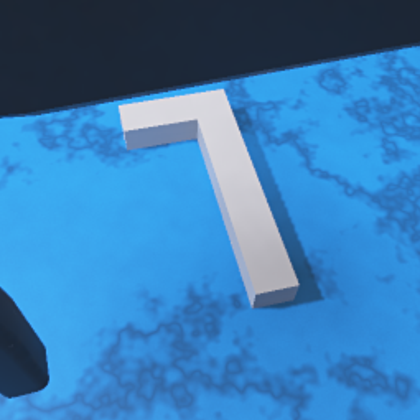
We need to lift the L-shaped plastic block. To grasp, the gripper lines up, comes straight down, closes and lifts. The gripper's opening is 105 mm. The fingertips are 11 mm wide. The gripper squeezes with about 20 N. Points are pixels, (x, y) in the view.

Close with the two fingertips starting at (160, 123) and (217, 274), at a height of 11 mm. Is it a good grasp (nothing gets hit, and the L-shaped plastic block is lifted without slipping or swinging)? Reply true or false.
false
